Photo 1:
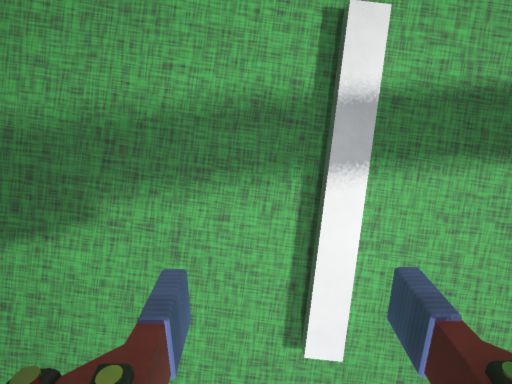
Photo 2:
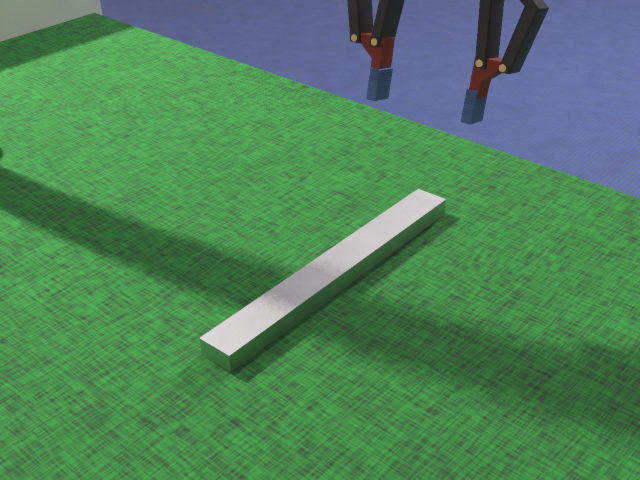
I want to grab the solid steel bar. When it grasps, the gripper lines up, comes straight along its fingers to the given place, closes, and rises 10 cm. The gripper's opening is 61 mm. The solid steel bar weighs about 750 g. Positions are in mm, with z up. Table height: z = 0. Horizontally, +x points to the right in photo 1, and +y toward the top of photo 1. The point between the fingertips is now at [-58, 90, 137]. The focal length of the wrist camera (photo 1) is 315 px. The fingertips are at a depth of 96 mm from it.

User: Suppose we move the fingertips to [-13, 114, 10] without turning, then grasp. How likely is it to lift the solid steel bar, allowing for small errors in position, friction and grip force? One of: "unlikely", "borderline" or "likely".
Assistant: borderline
